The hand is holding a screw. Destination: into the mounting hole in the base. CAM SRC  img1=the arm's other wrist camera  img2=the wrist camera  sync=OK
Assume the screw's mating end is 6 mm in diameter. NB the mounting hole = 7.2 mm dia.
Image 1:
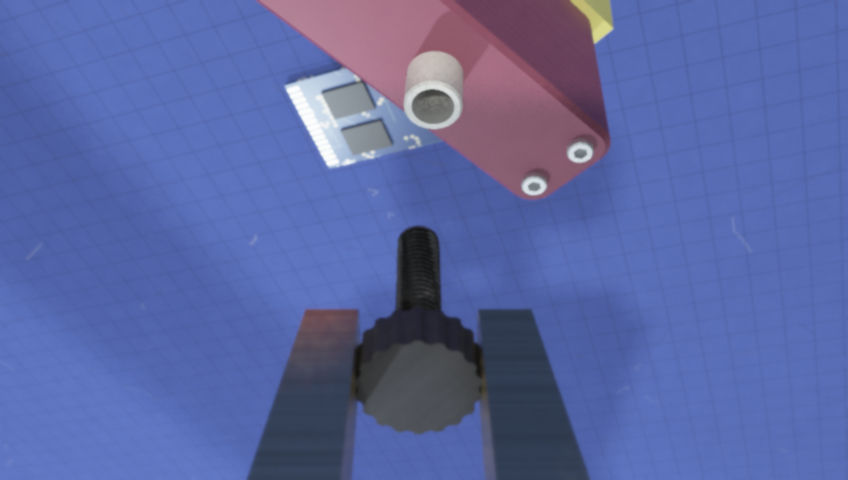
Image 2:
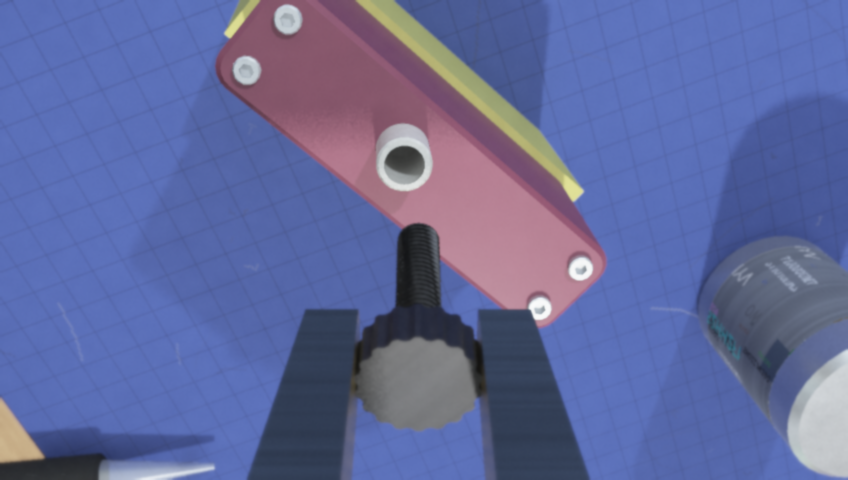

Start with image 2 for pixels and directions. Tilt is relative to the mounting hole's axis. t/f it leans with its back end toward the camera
false
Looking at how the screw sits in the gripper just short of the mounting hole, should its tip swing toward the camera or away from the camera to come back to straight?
Its tip should swing 10.7° away from the camera.
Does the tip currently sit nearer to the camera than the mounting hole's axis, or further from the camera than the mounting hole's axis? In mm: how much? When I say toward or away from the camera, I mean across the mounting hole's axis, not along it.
Further, 0.4 mm
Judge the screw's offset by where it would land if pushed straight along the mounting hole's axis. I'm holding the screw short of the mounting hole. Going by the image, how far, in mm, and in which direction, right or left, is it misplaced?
0.7 mm, right
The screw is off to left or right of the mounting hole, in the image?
Right
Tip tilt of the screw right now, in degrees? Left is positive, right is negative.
-4.3°
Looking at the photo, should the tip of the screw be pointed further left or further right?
It should be pointed further left.
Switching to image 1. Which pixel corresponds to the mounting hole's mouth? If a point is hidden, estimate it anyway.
[432, 106]
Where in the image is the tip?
[418, 242]
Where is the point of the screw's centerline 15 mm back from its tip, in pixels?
[418, 310]
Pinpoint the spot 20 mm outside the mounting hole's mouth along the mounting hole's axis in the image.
[427, 187]
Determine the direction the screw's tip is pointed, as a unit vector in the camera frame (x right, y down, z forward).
[0.00, -0.56, 0.83]
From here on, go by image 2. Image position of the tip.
[418, 239]
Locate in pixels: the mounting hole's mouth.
[404, 165]
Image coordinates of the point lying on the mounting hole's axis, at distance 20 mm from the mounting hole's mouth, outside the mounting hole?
[409, 206]
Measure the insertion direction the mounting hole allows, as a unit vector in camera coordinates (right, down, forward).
[-0.05, -0.39, 0.92]
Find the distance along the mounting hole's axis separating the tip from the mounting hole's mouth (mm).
31.9 mm
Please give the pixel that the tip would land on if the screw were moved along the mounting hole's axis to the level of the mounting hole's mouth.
[408, 166]
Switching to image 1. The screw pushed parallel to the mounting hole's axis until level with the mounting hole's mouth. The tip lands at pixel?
[428, 105]
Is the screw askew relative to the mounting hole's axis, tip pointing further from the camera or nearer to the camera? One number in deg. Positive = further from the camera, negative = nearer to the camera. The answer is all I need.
11.2
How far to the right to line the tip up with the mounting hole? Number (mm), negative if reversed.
0.7
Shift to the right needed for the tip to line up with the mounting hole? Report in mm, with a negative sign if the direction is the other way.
0.7
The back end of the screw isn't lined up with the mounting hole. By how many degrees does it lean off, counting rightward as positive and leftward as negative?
+2.5°
